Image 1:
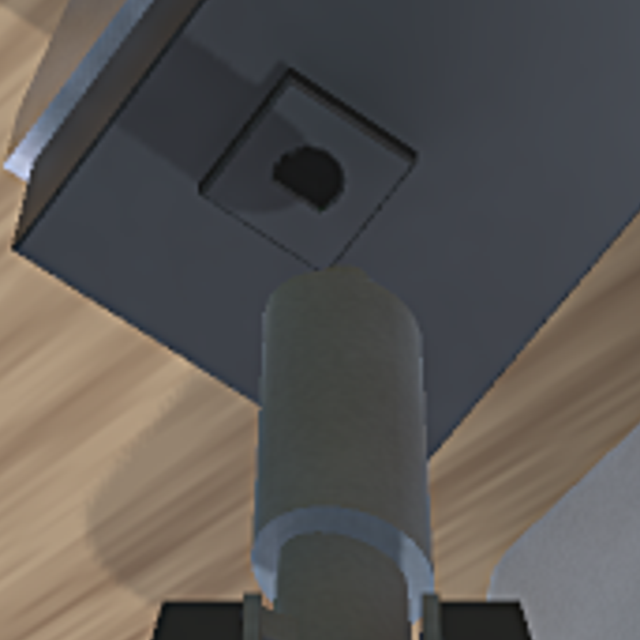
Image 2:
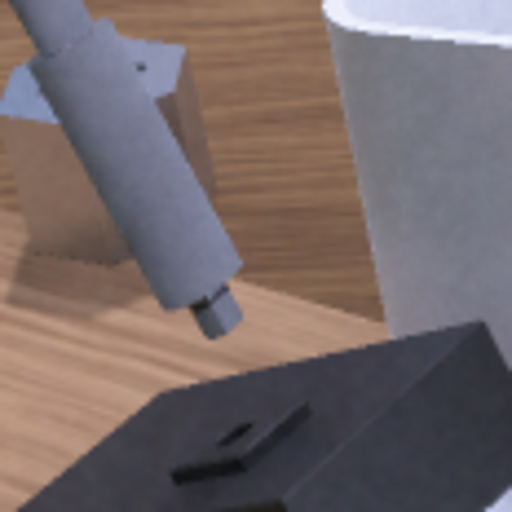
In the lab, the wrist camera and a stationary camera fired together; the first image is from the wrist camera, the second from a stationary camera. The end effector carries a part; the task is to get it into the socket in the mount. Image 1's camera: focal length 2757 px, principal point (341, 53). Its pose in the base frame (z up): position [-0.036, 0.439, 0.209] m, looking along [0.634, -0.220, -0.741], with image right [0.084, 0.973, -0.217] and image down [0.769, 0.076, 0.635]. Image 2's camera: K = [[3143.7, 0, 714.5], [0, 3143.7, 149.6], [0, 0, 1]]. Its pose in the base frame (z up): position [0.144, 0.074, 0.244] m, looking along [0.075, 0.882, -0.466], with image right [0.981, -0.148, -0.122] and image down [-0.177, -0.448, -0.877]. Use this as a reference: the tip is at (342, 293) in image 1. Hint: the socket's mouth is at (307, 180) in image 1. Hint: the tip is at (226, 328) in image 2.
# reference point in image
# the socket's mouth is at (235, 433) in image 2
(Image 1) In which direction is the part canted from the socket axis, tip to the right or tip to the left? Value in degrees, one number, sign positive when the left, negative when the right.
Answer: 0.0
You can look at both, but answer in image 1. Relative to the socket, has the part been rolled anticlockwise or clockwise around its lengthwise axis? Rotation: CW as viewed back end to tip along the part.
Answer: Anticlockwise
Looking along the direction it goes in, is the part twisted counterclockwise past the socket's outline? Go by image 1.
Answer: Yes.
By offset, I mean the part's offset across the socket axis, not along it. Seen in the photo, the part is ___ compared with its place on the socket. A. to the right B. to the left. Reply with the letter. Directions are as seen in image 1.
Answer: A
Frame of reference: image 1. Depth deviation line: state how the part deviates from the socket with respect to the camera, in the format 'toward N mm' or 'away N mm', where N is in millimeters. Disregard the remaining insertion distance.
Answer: away 4 mm
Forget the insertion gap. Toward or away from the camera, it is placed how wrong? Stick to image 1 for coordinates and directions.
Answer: Too far away from the camera
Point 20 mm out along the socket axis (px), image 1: (304, 298)
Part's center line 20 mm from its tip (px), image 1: (342, 427)
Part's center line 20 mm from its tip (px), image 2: (144, 179)
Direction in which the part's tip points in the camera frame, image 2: [0.43, 0.87, 0.25]
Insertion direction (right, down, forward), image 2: [0.43, 0.87, 0.25]
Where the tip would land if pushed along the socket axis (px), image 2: (271, 410)
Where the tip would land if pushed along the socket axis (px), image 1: (342, 228)
